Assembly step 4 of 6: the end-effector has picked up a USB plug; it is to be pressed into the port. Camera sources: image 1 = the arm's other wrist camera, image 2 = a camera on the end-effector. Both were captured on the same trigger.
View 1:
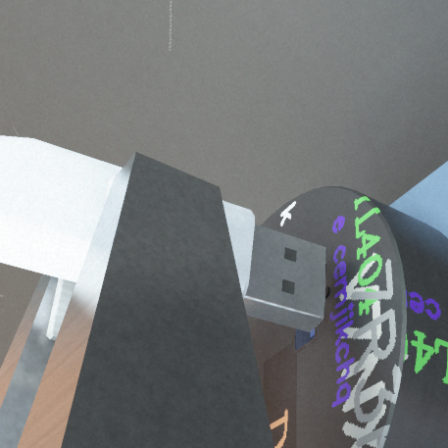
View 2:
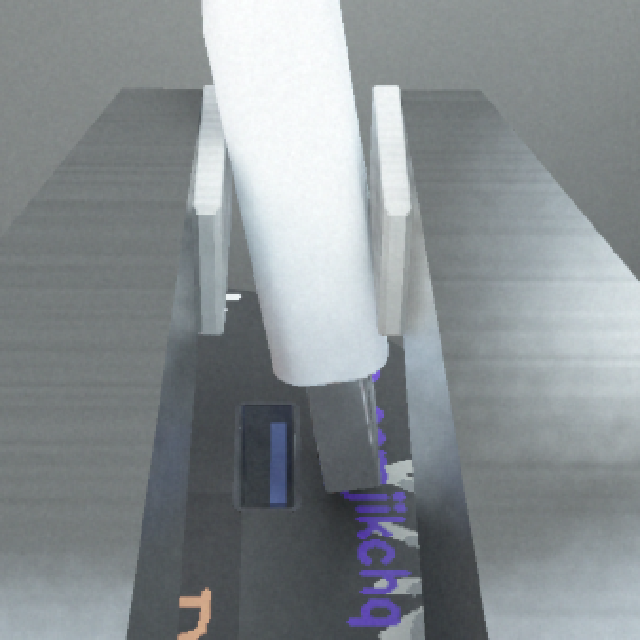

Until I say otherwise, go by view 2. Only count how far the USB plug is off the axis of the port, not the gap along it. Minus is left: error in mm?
7.1 mm
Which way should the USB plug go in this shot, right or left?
It should go left.
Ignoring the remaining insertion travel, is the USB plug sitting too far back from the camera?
No.
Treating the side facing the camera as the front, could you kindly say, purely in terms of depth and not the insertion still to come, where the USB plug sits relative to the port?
In front of it
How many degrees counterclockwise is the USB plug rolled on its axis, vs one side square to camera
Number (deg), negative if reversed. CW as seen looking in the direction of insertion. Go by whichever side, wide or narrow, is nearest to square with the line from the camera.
-5
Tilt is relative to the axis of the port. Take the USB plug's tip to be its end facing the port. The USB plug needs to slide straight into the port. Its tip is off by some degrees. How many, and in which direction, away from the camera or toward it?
2 degrees, toward the camera.
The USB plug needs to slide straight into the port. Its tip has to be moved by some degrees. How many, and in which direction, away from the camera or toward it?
2 degrees, away from the camera.
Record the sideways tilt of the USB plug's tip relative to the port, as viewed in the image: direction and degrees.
Right, 9°
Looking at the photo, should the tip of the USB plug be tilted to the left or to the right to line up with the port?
To the left.
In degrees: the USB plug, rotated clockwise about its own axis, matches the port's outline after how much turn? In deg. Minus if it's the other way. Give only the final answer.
0
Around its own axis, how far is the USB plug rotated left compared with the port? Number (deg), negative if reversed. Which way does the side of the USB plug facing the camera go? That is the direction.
0
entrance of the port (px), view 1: (305, 307)
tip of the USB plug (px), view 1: (319, 289)
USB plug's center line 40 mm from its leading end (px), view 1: (26, 202)
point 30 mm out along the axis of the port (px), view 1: (115, 240)
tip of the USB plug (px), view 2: (351, 442)
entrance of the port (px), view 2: (267, 454)
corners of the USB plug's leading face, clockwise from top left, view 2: (323, 399), (375, 392), (381, 489), (325, 495)
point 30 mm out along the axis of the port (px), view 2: (266, 157)
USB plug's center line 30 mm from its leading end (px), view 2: (295, 132)
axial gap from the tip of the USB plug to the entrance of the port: 2.5 mm
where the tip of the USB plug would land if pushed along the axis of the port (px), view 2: (350, 464)
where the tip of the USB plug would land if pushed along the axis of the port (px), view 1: (333, 294)
